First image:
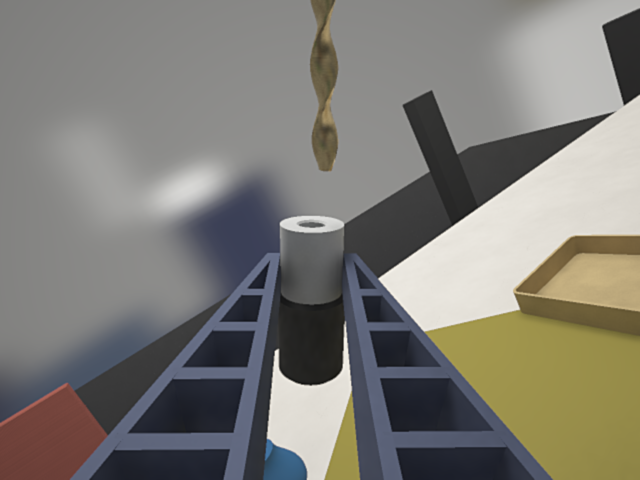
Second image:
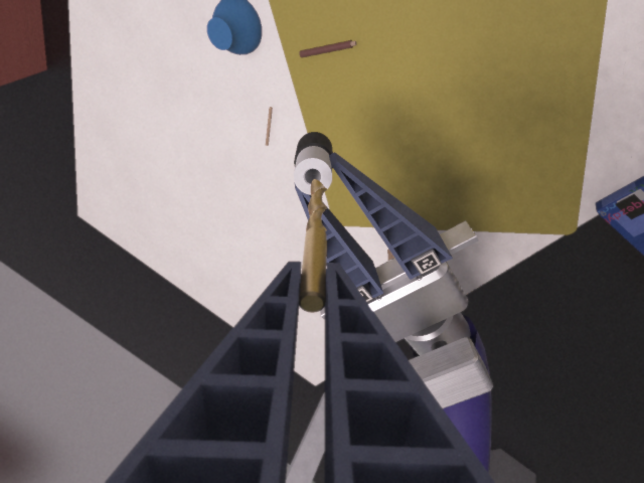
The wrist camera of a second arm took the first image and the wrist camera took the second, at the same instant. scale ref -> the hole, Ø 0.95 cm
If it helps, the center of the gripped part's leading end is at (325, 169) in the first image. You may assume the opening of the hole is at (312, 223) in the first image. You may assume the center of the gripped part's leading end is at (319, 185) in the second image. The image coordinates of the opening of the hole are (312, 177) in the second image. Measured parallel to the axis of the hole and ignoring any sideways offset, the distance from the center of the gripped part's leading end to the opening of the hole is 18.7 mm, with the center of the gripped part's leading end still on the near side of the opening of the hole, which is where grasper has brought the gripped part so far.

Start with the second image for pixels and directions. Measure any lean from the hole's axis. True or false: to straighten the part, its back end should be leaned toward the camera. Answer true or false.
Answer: true
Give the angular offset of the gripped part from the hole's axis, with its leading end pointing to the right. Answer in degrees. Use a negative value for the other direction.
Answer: 1
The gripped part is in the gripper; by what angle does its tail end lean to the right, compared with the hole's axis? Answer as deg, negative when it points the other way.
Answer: -1
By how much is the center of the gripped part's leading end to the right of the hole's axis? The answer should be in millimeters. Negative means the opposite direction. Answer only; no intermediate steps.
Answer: 3.6
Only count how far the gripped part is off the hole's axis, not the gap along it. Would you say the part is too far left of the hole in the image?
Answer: No
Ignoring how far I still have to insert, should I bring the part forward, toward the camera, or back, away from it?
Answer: I should bring it back.
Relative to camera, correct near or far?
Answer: Far
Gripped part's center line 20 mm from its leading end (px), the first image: (324, 106)
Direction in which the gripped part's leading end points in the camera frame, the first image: [0.02, 0.95, 0.32]
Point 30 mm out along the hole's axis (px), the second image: (311, 196)
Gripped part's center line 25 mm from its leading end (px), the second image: (317, 205)
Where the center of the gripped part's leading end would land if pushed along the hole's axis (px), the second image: (319, 173)
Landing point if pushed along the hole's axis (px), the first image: (324, 223)
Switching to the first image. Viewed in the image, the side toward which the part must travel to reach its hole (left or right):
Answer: Left
